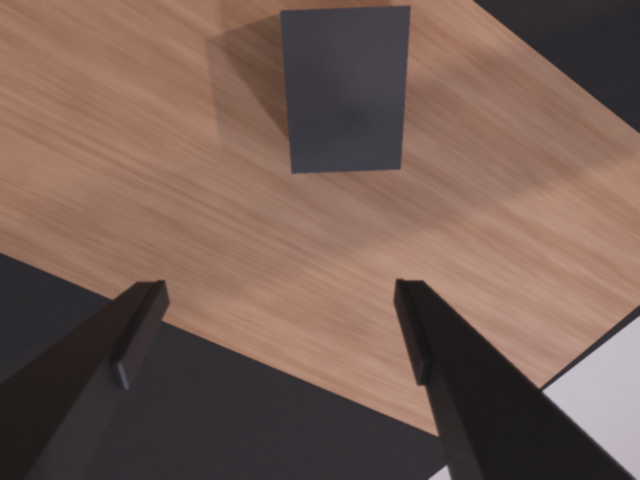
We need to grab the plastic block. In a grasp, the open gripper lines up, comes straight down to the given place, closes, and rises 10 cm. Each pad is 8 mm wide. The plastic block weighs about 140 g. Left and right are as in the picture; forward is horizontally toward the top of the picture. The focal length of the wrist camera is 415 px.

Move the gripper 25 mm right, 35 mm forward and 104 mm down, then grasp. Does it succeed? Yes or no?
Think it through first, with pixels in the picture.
Open fingertips: (276, 97) and (414, 98)
Their height above the table: 36 mm
Way in: clear.
The fingers overlap it by 7 mm from their tips.
Width at the pads: 53 mm
Once gripped, the pads press on it head-on.
Weight: about 140 g
Center of mass: (342, 89), 2 mm horizontally from the middle of where it's gripped
The pads can hold that.
Answer: Yes

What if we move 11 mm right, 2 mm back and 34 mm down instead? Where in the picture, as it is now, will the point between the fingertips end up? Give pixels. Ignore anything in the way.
(317, 239)

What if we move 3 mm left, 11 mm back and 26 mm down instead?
(278, 273)

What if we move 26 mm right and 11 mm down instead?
(368, 268)

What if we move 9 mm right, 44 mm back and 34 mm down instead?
(314, 329)

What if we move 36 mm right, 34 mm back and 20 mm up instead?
(408, 431)

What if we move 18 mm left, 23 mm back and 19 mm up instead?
(213, 401)

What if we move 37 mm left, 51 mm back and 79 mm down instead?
(222, 283)

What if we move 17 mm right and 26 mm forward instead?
(343, 207)
